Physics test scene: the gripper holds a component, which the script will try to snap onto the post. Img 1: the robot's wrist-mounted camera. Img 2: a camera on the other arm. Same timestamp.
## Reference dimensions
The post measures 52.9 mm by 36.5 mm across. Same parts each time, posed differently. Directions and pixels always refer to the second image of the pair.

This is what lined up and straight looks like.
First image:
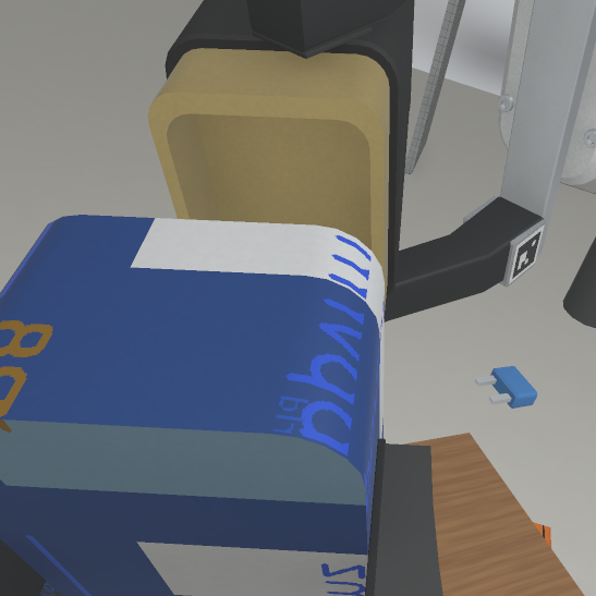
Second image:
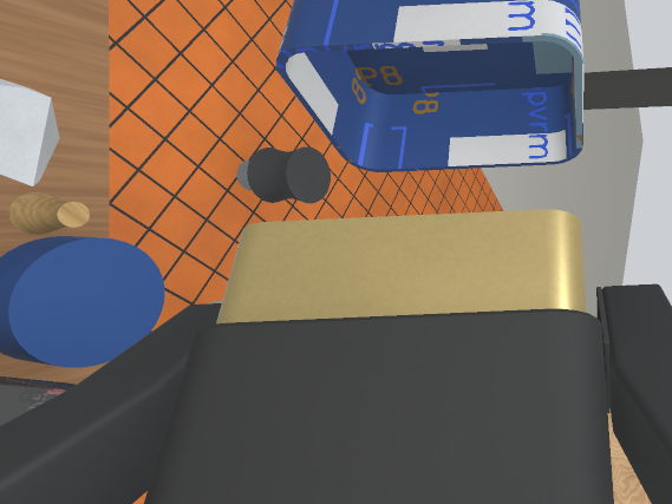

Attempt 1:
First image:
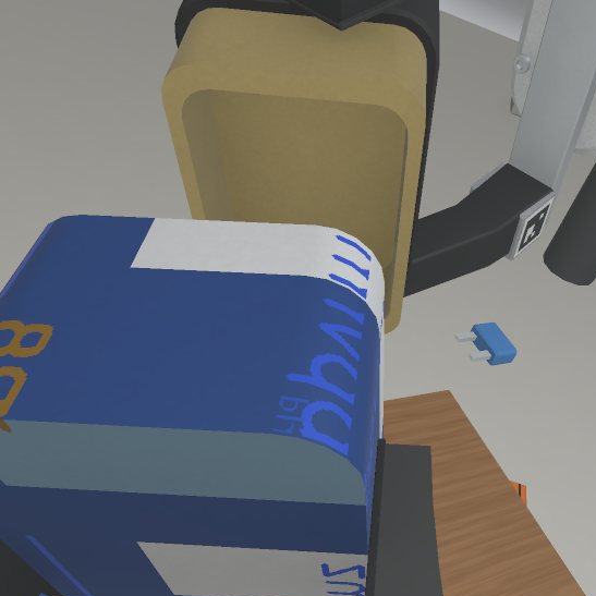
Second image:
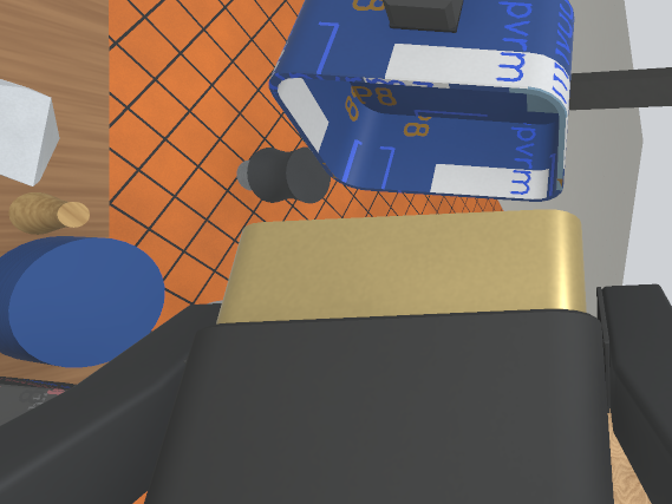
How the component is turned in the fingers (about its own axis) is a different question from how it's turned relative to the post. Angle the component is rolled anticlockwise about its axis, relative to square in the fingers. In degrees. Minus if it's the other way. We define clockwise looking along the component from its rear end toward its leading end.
0
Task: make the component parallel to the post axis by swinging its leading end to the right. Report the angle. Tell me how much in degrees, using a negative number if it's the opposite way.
5
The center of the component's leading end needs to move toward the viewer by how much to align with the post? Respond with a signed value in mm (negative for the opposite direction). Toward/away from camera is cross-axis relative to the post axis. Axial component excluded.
6
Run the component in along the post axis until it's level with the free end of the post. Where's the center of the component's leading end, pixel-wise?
(421, 274)

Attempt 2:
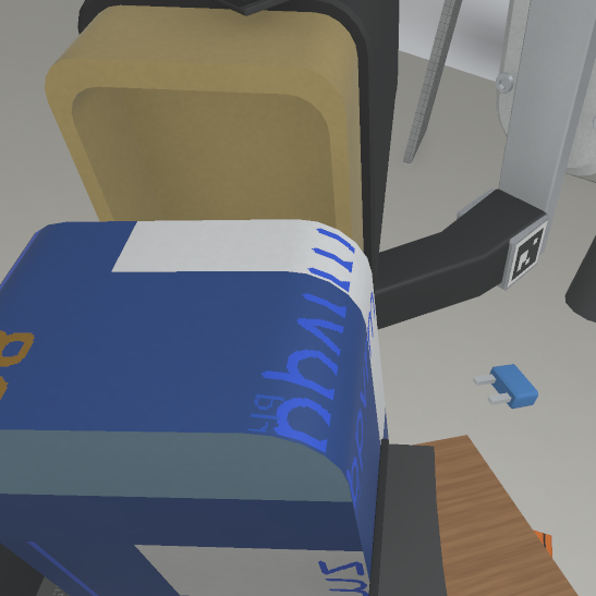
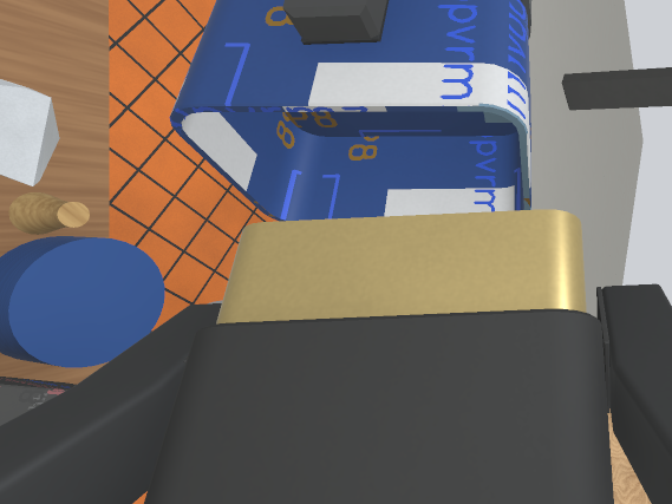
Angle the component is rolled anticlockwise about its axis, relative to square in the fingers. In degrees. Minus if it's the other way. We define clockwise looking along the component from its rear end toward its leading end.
4
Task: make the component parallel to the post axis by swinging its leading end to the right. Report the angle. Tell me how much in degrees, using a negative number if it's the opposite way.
0
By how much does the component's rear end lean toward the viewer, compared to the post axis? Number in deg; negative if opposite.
0
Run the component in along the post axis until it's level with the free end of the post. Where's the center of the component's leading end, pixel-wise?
(367, 257)
